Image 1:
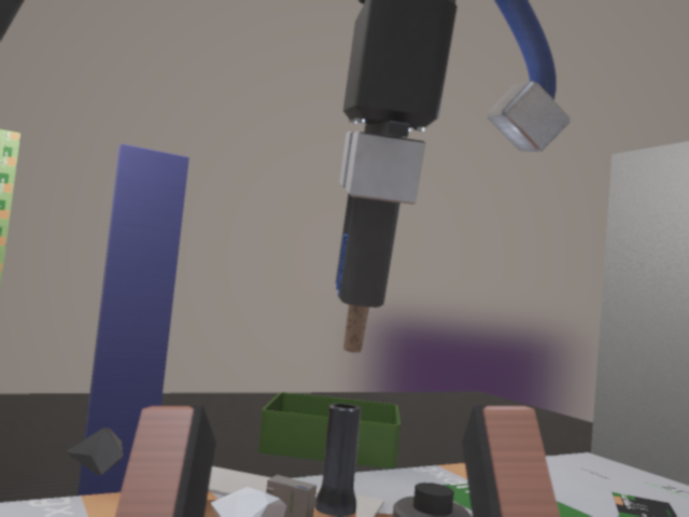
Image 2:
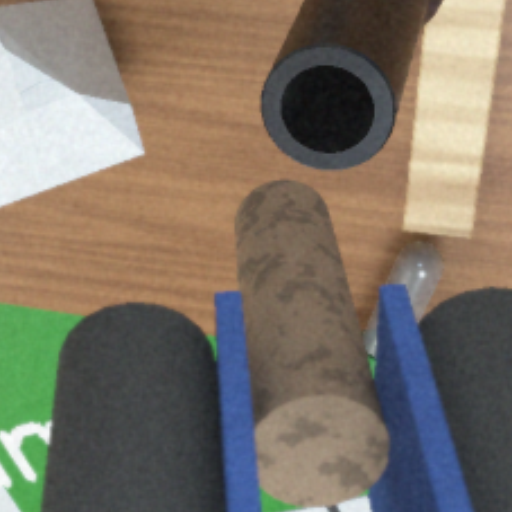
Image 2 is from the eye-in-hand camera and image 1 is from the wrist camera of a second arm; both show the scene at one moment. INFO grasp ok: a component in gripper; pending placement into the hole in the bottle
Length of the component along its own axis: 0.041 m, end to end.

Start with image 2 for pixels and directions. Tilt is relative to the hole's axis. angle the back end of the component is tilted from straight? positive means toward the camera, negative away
+6°
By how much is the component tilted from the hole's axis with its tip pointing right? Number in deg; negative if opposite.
-14
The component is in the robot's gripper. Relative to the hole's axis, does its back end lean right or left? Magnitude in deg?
14 degrees right
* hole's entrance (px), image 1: (345, 406)
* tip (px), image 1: (352, 349)
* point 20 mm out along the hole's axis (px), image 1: (348, 370)
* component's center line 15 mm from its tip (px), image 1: (356, 323)
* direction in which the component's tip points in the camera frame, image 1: [-0.14, 0.97, 0.20]
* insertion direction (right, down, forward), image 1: [-0.10, 0.99, -0.06]
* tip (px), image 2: (282, 222)
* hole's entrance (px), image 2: (327, 110)
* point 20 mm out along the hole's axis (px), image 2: (300, 182)
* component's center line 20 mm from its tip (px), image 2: (297, 320)
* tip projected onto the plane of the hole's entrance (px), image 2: (327, 103)
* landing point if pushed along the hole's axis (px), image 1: (347, 406)
